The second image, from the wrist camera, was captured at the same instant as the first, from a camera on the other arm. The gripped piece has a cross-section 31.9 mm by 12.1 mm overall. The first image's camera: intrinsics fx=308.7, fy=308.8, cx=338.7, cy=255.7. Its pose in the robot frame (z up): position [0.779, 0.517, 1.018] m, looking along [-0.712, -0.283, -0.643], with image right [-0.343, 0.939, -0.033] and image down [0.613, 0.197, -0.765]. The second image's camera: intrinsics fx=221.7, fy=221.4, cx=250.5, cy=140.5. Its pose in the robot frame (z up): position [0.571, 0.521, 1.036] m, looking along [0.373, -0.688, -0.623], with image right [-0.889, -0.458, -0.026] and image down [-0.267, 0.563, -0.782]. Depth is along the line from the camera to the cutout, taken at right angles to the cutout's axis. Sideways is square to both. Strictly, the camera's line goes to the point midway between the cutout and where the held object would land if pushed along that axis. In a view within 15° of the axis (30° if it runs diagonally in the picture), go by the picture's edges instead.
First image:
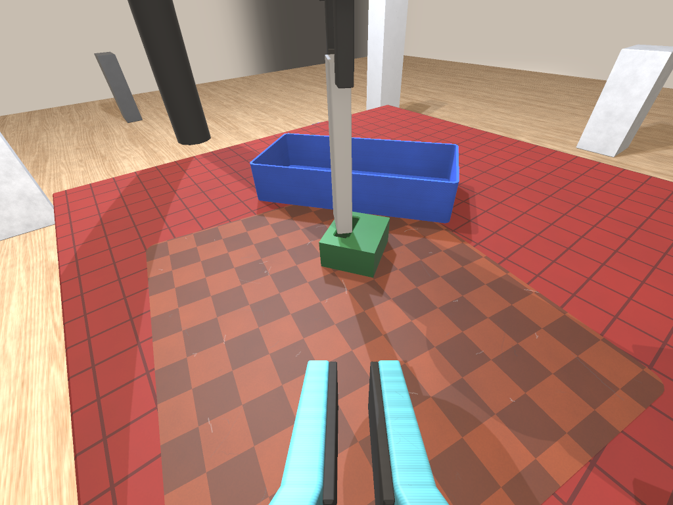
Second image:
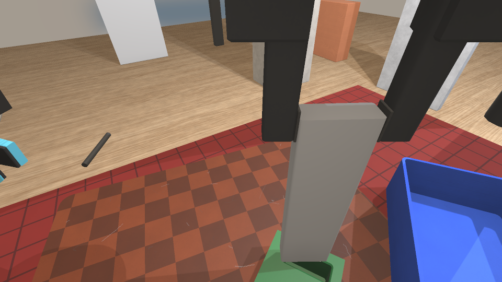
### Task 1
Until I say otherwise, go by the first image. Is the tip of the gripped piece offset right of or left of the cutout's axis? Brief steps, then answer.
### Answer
Tip at (342, 222), cutout at (347, 226)
Gap along the axis ≈ 6.5 mm
Pushed straight in, it lands at (342, 228)
Its miss has a component of 4.6 px left
Scale that way ≈ 1.17 px/mm
Offset = 4.6 / 1.17 = 3.9 mm
Answer: left
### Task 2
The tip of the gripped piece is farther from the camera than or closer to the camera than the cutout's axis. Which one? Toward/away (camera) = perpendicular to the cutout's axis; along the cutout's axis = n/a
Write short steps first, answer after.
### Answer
The first image: tip at (342, 222), cutout at (347, 226)
The second image: tip at (302, 252), cutout at (307, 263)
Let g be the gap along the axis, d the offset away from the first image's camera, and s the offset to the right in the first image
s ≈ -3.9 mm
In the first image it looks 3.2 mm out along the axis: 0.82 g + 0.57 d + 0.01 s = 3.2
In the second image it looks -4.9 mm across the axis (right is positive): 0.94 d + 0.34 s = -4.9
Solving: g = 6.6 mm, d = -3.8 mm
Answer: closer
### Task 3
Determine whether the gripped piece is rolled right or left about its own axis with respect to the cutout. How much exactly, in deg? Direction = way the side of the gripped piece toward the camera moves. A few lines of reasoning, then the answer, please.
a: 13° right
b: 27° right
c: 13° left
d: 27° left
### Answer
Across its tip, its midline runs from (335, 223) to (349, 221)
Matched to the cutout, that would run from (335, 221) to (349, 223)
So it's rolled about 27° right
Answer: b
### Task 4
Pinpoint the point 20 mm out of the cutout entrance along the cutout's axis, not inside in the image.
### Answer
(346, 205)
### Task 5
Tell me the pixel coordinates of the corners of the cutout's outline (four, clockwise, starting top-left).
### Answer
(346, 215), (359, 217), (348, 238), (333, 235)
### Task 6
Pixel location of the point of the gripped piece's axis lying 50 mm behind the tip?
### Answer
(340, 165)
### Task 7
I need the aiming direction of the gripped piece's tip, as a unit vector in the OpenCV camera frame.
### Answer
[0.03, 0.77, 0.64]
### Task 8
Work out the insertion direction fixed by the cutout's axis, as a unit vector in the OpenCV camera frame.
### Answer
[0.03, 0.77, 0.64]
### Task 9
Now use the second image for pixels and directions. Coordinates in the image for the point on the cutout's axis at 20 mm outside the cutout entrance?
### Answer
(311, 249)
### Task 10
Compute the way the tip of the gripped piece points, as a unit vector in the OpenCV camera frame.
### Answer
[0.03, 0.78, 0.62]
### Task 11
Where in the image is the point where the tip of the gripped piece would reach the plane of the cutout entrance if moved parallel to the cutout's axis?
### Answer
(301, 256)
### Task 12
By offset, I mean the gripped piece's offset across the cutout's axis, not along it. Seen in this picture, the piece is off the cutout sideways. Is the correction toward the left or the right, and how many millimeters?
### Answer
Toward the right, 4.9 mm
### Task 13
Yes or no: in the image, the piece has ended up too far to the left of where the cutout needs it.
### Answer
Yes
